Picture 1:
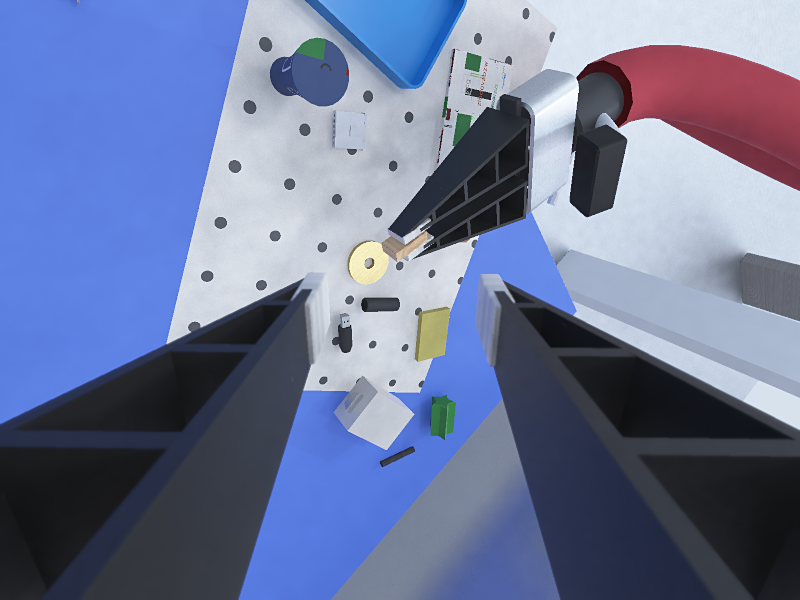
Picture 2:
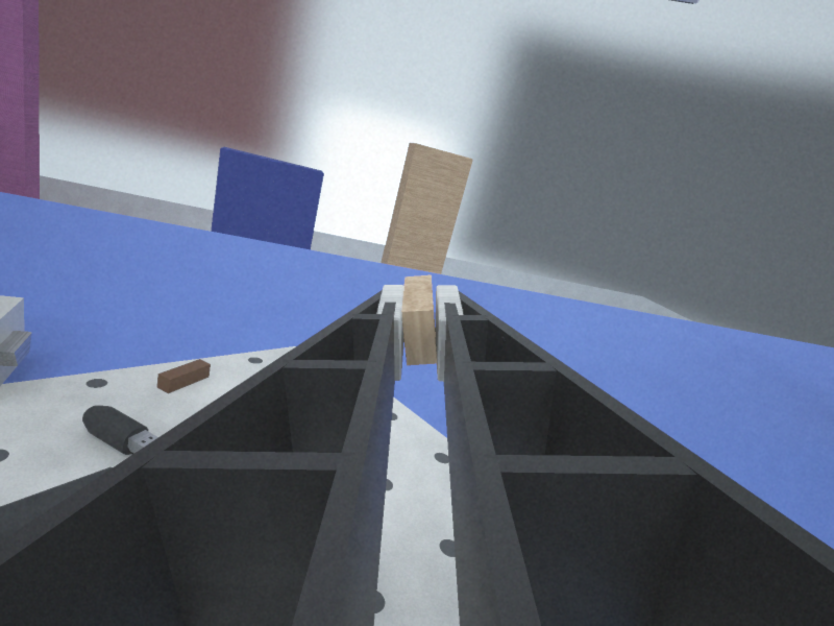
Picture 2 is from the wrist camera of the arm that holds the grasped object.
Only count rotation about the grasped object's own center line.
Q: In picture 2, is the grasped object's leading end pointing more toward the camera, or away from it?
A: Away
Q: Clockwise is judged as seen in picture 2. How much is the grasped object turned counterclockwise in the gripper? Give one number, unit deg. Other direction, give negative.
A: 5.0
